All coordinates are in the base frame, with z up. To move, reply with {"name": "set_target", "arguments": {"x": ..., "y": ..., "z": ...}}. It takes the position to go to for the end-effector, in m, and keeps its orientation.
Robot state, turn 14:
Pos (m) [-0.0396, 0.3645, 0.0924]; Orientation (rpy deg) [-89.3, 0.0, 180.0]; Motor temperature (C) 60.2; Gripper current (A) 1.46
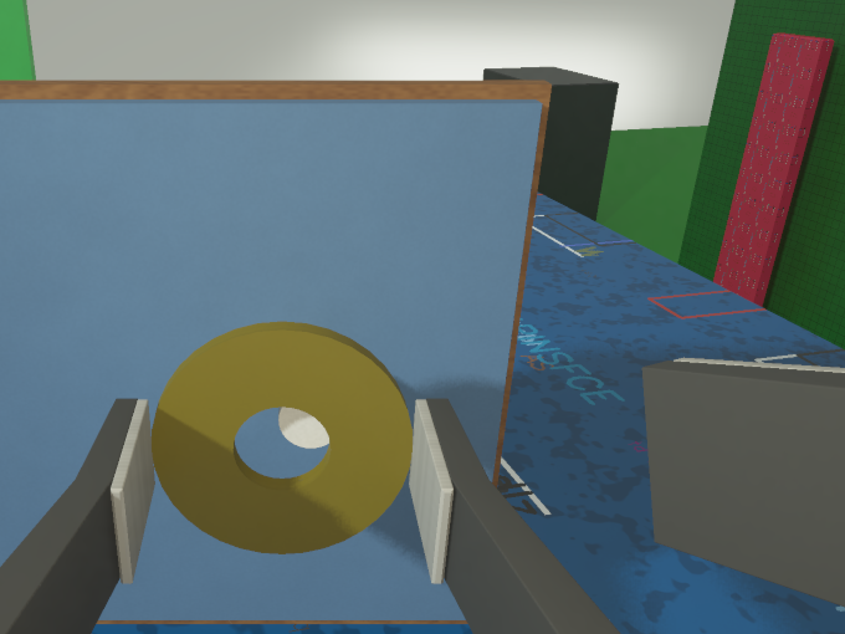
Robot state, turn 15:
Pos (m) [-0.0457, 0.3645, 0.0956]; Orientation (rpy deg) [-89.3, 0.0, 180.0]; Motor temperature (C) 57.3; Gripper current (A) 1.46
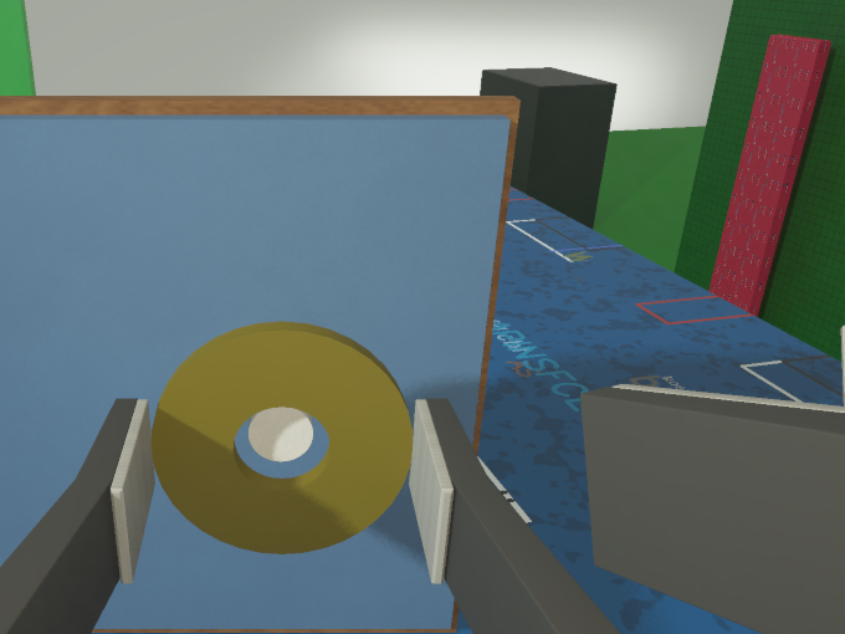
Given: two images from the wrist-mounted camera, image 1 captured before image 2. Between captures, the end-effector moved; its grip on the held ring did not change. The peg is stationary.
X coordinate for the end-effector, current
-0.0457 m
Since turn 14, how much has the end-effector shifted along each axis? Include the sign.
[-0.0061, 0.0000, 0.0032]
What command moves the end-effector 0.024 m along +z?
{"name": "set_target", "arguments": {"x": -0.0457, "y": 0.3645, "z": 0.1196}}
